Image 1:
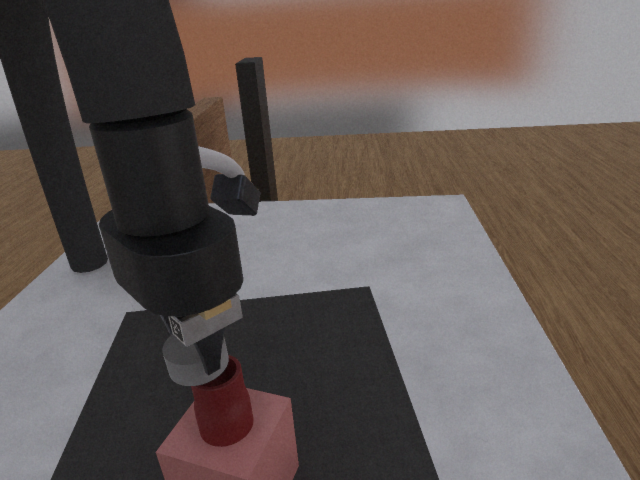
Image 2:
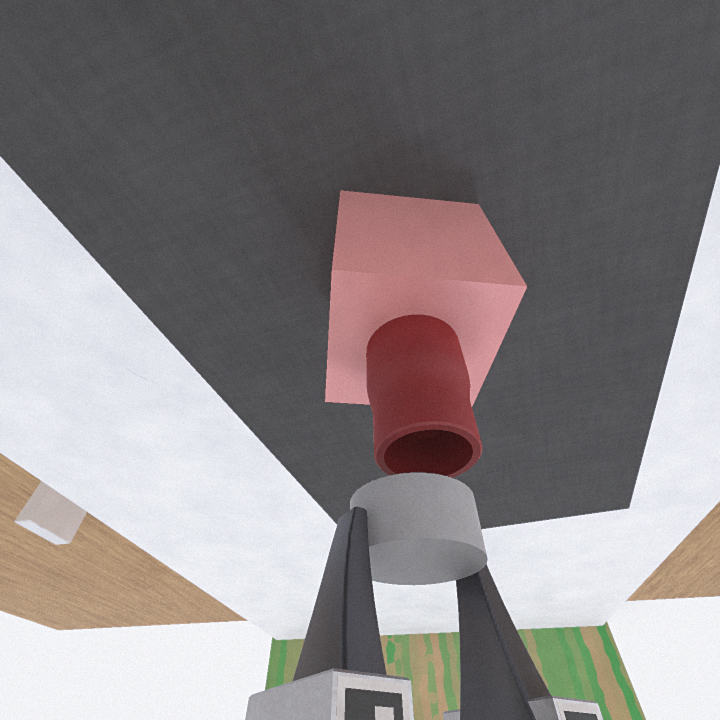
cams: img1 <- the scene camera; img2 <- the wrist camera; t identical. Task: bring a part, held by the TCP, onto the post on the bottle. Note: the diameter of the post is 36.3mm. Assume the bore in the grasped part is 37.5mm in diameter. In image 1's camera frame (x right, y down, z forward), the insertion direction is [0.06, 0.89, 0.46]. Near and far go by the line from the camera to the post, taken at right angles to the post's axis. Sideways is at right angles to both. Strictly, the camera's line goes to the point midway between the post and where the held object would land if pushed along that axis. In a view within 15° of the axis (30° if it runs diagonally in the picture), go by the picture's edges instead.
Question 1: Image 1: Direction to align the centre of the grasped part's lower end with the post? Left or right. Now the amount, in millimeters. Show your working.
Leading end at (199, 364), post at (215, 371)
Gap along the axis ≈ 12.6 mm
Pushed straight on, it lands at (202, 377)
Its miss has a component of 14.2 px left
Scale that way ≈ 1.5 px/mm
Offset = 14.2 / 1.5 = 9.5 mm
=> 9.5 mm right

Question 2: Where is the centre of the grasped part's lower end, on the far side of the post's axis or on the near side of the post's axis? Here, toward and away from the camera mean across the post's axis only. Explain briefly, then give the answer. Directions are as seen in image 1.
Image 1: leading end at (199, 364), post at (215, 371)
Image 2: leading end at (411, 503), post at (427, 456)
Let g be the gap along the axis, d the offset away from image 1's camera, and s the offset to the right in image 1
s ≈ -9.5 mm
In image 1 it looks 7.4 mm out along the axis: 0.75 g + 0.66 d + 0.01 s = 7.4
In image 2 it looks 14.1 mm out along the axis: 0.85 g - 0.49 d - 0.21 s = 14.1
Solving: g = 12.6 mm, d = -2.9 mm
=> Near side

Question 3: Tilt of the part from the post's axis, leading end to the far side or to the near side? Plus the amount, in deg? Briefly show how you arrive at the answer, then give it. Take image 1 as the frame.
If it were straight, the part would be seen about 50° from end-on
It's seen about 49° from end-on
Its tail end leans 50 - 49 = 1° to the near side, so its leading end points to the far side
=> 1° to the far side
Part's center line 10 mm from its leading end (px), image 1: (196, 352)
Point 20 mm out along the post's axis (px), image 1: (210, 349)
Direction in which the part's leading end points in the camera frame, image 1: [0.07, 0.87, 0.48]
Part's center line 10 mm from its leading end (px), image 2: (414, 534)
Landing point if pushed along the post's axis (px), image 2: (407, 468)

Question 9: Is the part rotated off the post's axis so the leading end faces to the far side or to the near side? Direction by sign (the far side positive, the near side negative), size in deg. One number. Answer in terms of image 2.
-1
